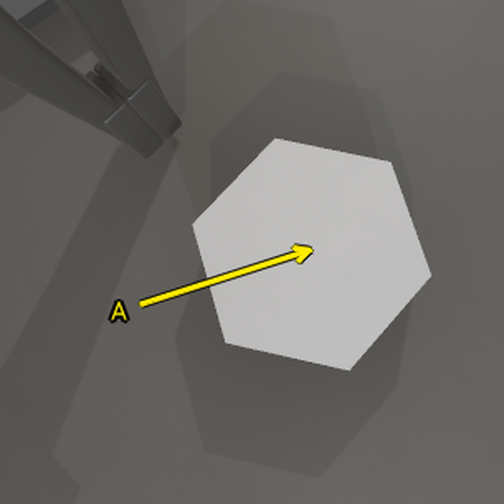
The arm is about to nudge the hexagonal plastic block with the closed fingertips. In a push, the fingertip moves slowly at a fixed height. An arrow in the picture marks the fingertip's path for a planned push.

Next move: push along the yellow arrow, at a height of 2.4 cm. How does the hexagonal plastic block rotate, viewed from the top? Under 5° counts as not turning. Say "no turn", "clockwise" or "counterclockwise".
no turn
